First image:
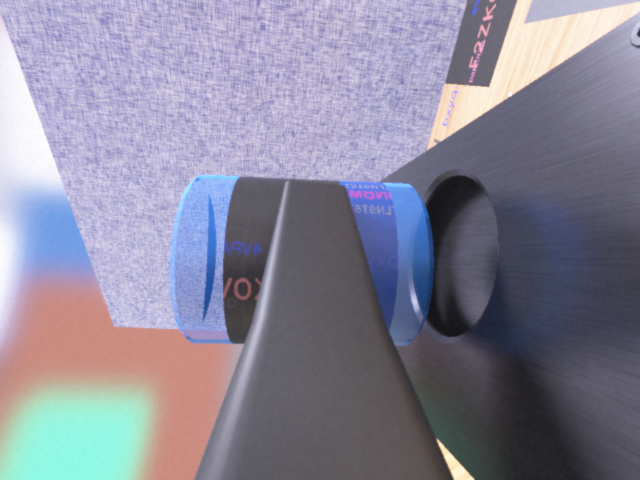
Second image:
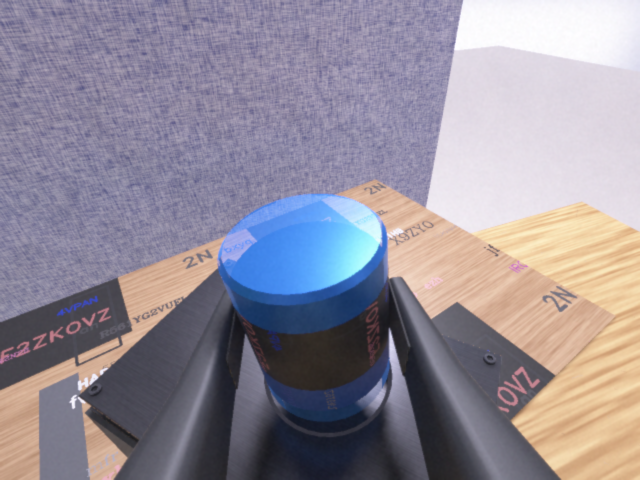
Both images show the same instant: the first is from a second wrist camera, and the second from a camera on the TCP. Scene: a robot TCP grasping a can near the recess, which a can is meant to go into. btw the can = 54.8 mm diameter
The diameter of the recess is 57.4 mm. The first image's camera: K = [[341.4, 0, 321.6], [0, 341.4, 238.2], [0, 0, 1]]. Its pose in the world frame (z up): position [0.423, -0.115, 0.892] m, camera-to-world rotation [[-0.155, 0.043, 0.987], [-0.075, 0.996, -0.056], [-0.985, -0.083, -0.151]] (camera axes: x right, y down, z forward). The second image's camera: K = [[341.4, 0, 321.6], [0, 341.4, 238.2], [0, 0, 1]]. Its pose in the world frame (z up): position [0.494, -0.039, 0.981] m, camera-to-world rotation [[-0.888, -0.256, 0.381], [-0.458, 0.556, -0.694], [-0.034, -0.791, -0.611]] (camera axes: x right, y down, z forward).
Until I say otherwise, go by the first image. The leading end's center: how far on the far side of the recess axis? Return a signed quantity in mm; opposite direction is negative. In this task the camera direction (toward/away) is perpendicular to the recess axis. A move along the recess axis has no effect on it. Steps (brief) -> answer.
The first image: leading end at [404, 263], recess at [441, 254]
The second image: leading end at [327, 360], recess at [327, 368]
Let g be the gap along the axis, d the offset away from the first image's camera, and s the offset downward in the first image
s ≈ 4.1 mm
In the first image it looks 11.9 mm out along the axis: 0.88 g + 0.47 d - 0.01 s = 11.9
In the second image it looks -0.1 mm across the axis (right is positive): -0.87 d - 0.5 s = -0.1
Solving: g = 14.8 mm, d = -2.2 mm
Answer: -2.2
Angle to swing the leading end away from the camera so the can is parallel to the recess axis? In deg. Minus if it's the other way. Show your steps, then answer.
If it were straight, the can would be seen about 67° from end-on
It's seen about 72° from end-on
Its tail end leans 72 - 67 = 5° farther from the camera, so its leading end points closer to the camera
Answer: 5
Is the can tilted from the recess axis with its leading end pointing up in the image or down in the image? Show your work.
Leading end at [404, 263]
50 mm back along its center line: [259, 259]
If it were straight, that would be at [259, 252]
The difference has a component of 7.3 px down in the image
At about 3.02 px/mm, that's 7.3 / 3.02 = 2.4 mm
Its tail end leans asin(2.4 / 50) = 3° that way, so its leading end points up in the image
Answer: up
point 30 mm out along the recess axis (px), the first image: [361, 248]
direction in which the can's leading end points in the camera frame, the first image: [1.00, 0.03, 0.07]
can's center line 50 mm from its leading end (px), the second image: [310, 280]
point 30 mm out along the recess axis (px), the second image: [326, 329]
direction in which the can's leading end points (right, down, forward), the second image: [0.13, 0.78, 0.61]
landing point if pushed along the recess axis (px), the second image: [327, 377]
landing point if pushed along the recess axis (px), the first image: [444, 266]
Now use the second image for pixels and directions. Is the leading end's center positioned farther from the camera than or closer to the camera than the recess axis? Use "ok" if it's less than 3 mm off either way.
closer
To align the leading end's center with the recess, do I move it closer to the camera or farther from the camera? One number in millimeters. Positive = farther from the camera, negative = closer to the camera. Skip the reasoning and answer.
4.7
